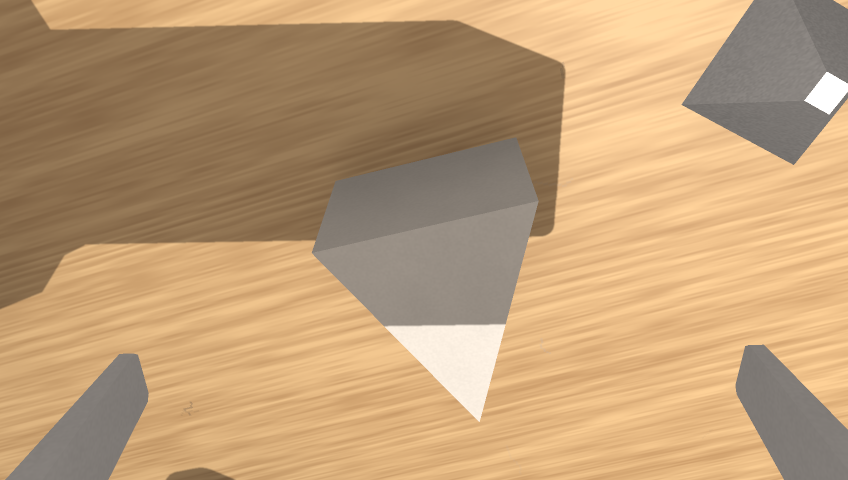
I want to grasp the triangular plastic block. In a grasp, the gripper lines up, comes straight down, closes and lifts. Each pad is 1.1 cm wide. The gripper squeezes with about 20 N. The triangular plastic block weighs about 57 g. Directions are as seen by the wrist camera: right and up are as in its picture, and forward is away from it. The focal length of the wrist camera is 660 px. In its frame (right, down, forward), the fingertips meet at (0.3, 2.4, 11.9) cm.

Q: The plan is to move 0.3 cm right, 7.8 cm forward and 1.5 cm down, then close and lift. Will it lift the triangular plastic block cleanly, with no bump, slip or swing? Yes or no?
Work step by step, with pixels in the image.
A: Open fingertips: (263, 371) and (624, 366)
Their height above the table: 1.4 cm
Way in: clear.
The fingers overlap it by 2.8 cm from their tips.
Width at the pads: 0.2 cm
Once gripped, the pads press on it about 25° from head-on.
Weight: about 57 g
Center of mass: (442, 256), 3.8 cm horizontally from the middle of where it's gripped
The pads can hold that.
Answer: Yes

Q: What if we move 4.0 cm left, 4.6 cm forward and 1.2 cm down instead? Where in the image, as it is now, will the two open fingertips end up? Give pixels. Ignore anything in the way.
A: (61, 385) and (490, 380)

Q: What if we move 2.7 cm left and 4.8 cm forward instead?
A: (119, 335) and (542, 329)
